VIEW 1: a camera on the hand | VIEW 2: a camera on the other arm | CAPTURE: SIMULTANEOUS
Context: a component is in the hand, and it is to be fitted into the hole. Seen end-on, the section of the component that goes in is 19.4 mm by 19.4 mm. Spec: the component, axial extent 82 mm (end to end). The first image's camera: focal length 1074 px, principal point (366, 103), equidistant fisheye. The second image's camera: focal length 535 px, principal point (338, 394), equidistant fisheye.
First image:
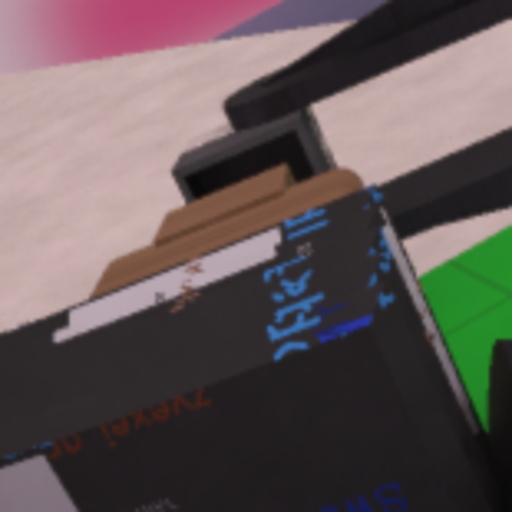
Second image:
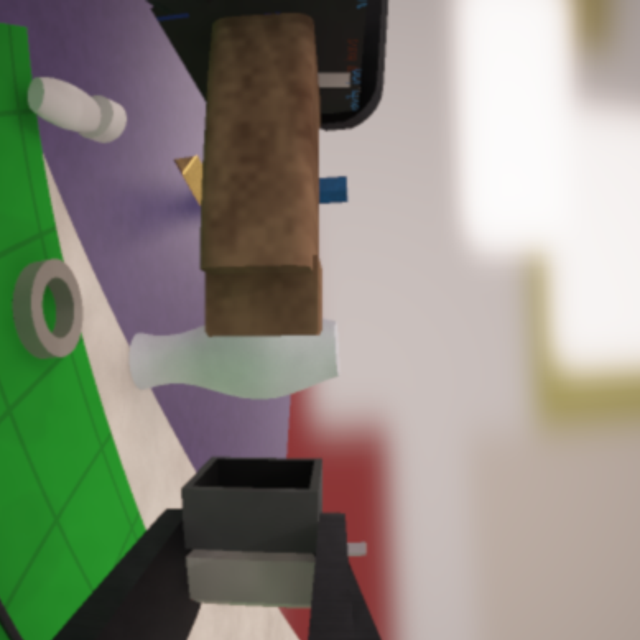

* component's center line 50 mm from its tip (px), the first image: (217, 406)
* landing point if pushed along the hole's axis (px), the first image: (265, 192)
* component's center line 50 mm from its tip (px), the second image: (272, 86)
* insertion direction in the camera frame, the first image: [-0.03, -0.21, 0.98]
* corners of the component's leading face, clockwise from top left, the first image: (172, 212), (285, 165), (335, 274), (224, 318)

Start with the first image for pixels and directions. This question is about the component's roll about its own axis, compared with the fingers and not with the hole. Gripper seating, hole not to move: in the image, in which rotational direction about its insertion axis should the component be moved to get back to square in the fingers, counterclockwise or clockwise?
Clockwise

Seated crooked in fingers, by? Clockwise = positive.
-22°
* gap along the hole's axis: 26.5 mm

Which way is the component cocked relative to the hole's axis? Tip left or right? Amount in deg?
0°
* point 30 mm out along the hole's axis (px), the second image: (256, 317)
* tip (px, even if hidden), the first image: (254, 244)

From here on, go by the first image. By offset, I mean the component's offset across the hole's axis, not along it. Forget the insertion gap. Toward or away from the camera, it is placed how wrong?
Too much toward the camera
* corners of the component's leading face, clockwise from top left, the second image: (208, 336), (229, 336), (319, 335), (315, 335)

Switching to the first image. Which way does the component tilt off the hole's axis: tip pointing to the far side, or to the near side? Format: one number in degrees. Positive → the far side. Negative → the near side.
0
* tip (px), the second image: (268, 335)
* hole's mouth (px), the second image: (258, 472)
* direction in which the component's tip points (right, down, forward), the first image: [-0.02, -0.22, 0.98]
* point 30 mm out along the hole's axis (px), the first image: (250, 270)
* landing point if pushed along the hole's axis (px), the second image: (270, 474)
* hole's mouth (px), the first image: (263, 208)
